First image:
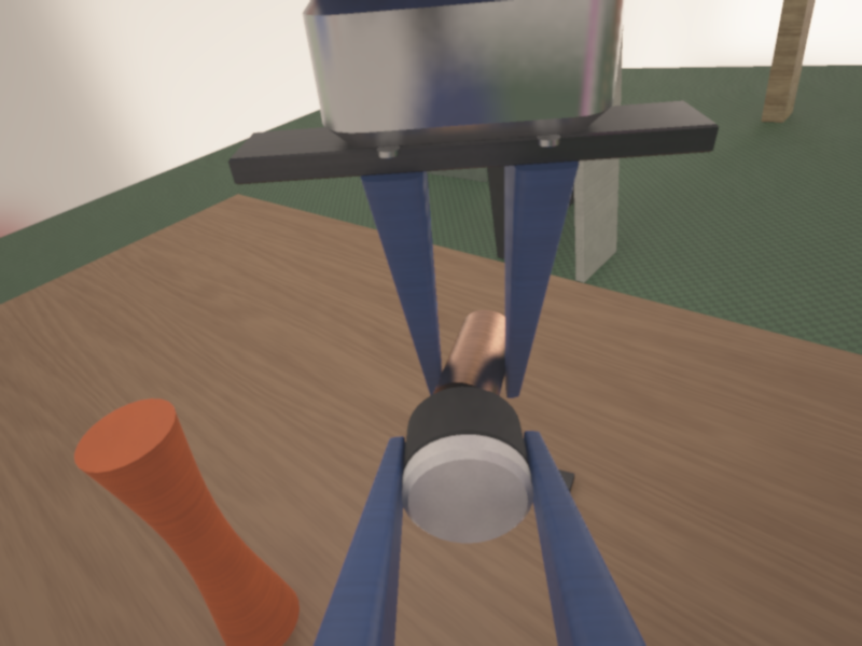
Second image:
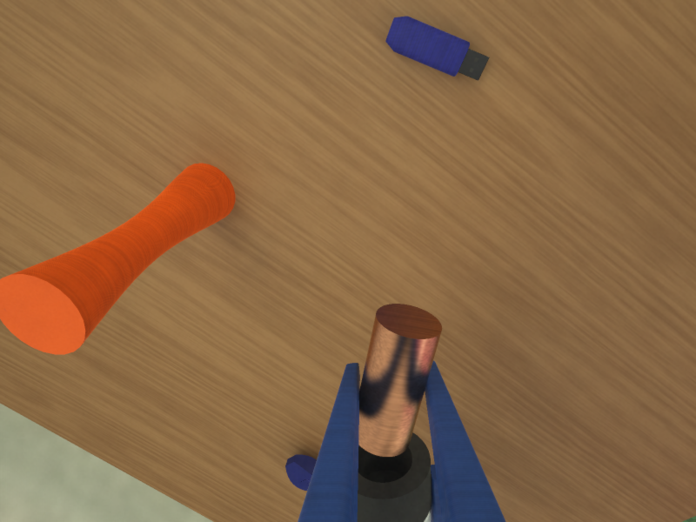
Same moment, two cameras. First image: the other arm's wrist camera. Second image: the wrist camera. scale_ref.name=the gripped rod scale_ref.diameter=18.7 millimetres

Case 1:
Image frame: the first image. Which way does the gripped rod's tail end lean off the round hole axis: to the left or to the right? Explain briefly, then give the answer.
Leading end at [462, 408]
30 mm back along its center line: [481, 350]
If it were straight, that would be at [459, 351]
The difference has a component of 22.0 px to the right
At about 3.02 px/mm, that's 22.0 / 3.02 = 7.3 mm
Its tail end leans asin(7.3 / 30) = 14° that way, so its leading end points to the left
Answer: Right
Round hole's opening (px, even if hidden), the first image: [463, 432]
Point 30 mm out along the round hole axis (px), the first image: [460, 368]
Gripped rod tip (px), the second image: [380, 432]
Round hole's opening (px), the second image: [382, 457]
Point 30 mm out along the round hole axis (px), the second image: [377, 380]
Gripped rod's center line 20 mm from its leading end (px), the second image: [393, 381]
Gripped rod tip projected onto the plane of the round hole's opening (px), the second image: [382, 457]
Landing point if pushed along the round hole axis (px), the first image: [463, 432]
